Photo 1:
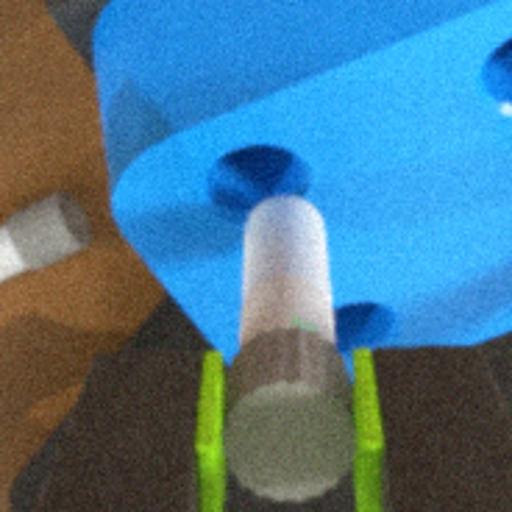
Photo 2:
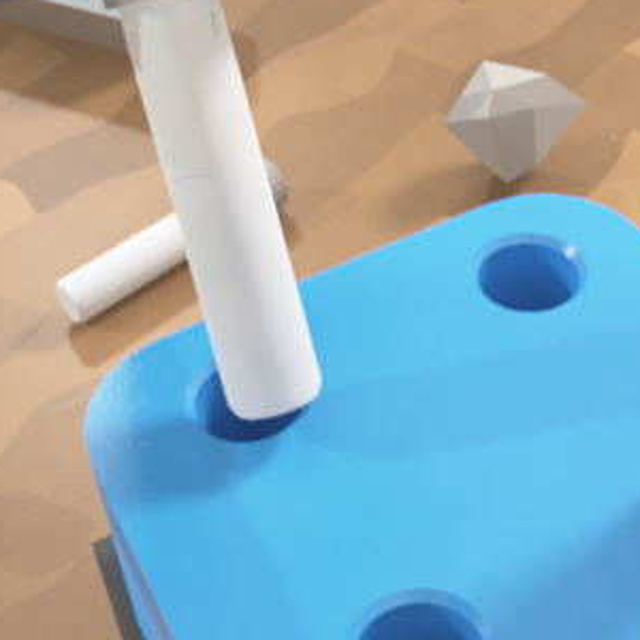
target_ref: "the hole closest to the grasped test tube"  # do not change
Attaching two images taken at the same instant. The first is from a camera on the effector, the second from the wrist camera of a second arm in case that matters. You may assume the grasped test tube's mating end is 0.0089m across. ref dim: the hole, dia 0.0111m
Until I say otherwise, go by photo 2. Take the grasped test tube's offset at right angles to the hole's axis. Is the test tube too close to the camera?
Yes.
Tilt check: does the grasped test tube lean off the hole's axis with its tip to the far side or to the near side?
Near side
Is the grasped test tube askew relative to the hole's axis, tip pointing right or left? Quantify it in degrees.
6° right
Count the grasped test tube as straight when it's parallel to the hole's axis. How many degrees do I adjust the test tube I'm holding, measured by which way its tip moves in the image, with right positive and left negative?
-6°
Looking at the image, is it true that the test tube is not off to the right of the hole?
No
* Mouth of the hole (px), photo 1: (254, 184)
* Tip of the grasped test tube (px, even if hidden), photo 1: (284, 230)
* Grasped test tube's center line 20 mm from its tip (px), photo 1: (286, 299)
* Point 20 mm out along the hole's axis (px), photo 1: (283, 325)
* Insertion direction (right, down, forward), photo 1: [-0.16, -0.76, 0.63]
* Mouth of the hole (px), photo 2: (249, 393)
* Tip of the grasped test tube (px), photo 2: (277, 400)
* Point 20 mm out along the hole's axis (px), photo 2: (222, 239)
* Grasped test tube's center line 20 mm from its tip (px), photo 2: (222, 198)
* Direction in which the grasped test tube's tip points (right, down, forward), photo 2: [0.24, 0.96, 0.14]
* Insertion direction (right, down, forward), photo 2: [0.06, 0.80, 0.60]
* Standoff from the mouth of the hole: 3.3 mm
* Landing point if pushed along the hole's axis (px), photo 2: (281, 424)
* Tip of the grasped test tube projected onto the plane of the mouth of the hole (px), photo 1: (280, 208)
